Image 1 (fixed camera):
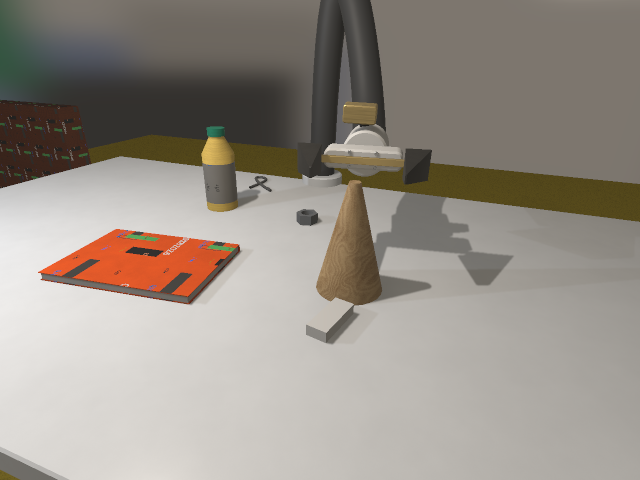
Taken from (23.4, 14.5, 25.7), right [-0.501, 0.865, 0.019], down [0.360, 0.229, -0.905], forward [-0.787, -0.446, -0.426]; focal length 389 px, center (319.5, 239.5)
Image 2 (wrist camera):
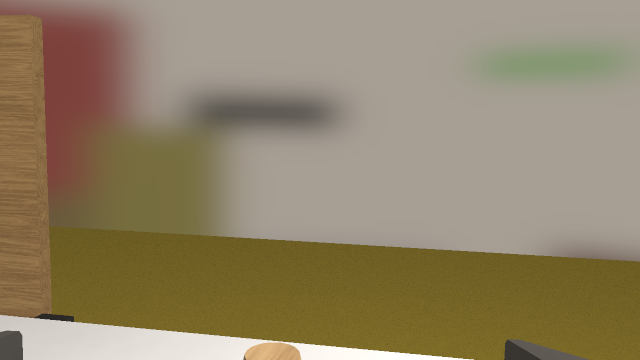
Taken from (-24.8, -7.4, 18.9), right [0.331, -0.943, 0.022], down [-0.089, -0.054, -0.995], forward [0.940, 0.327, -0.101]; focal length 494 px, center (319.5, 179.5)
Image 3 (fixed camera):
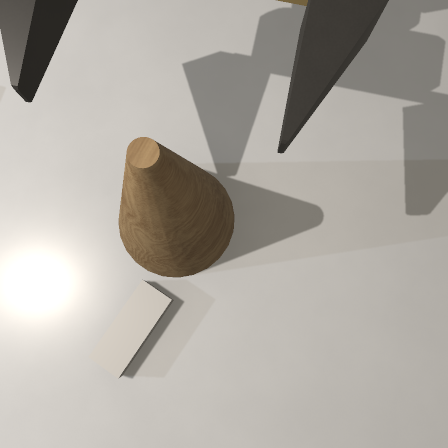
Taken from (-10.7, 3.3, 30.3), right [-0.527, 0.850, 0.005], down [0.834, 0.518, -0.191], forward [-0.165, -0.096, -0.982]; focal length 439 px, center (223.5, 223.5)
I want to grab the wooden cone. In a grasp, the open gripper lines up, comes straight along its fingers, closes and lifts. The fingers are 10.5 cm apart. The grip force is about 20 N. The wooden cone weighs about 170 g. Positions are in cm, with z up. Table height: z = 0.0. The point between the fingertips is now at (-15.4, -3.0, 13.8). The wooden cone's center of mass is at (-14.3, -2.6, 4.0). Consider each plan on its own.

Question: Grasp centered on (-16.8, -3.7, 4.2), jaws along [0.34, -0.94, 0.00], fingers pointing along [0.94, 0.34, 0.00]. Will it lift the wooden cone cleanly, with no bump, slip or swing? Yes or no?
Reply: No

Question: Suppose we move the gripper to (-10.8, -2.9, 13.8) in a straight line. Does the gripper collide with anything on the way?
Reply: No.

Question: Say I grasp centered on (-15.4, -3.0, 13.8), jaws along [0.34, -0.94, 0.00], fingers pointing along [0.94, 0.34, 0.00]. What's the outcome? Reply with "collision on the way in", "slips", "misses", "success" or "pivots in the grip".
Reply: misses
